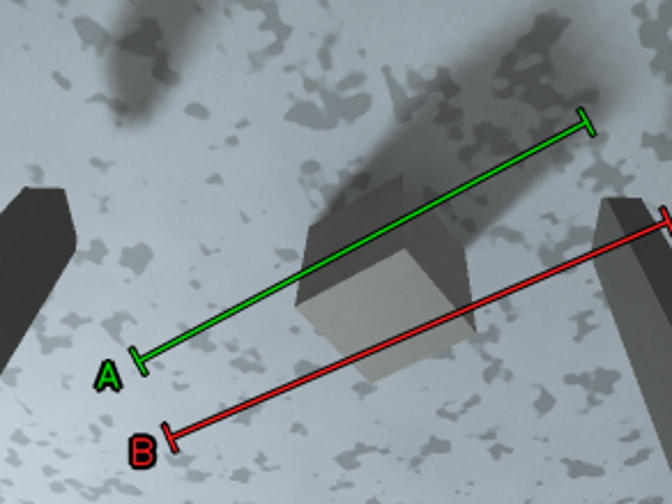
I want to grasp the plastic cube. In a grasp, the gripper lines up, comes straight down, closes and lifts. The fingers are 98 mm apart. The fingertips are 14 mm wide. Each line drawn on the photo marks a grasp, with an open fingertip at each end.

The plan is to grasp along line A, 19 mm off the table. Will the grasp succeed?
Yes
